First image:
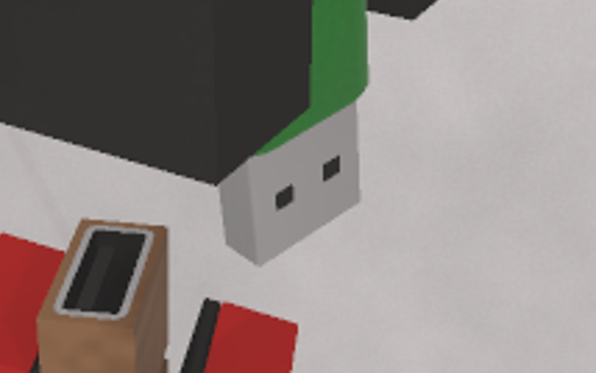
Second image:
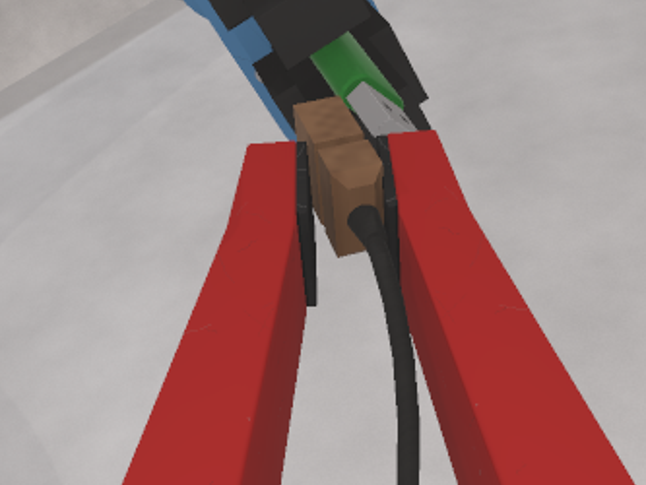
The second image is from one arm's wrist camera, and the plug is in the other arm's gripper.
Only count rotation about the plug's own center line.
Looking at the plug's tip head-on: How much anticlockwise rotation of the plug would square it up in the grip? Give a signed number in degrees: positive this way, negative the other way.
-19

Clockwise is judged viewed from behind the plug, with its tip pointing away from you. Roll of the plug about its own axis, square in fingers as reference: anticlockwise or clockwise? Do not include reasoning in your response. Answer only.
clockwise

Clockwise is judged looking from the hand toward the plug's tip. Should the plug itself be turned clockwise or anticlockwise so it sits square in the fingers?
anticlockwise
